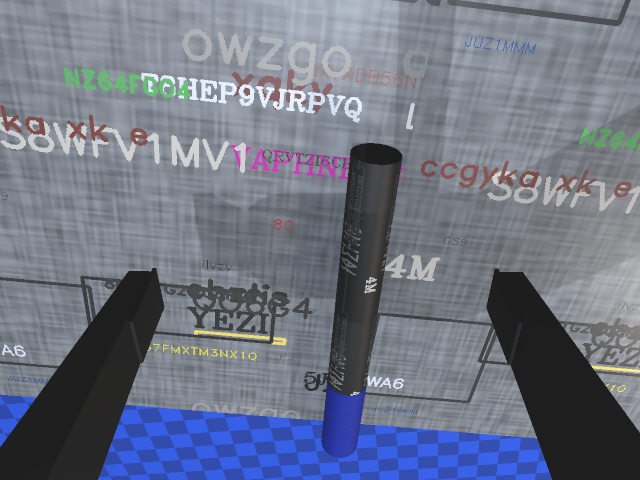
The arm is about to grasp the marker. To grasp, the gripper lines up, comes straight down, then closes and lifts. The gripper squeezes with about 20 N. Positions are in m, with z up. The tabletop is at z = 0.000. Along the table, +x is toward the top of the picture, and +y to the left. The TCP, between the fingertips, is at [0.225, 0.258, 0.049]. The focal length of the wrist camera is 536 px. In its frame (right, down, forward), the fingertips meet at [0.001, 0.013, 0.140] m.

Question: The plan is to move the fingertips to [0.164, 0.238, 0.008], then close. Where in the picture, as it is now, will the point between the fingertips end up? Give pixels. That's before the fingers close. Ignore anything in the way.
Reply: [373, 345]

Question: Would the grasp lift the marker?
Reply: Yes.

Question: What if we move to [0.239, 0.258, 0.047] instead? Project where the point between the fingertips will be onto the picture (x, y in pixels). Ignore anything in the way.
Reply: [325, 238]

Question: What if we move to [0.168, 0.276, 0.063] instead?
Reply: [262, 466]

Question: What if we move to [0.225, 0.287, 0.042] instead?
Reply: [216, 271]

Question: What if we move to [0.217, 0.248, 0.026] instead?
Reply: [354, 262]
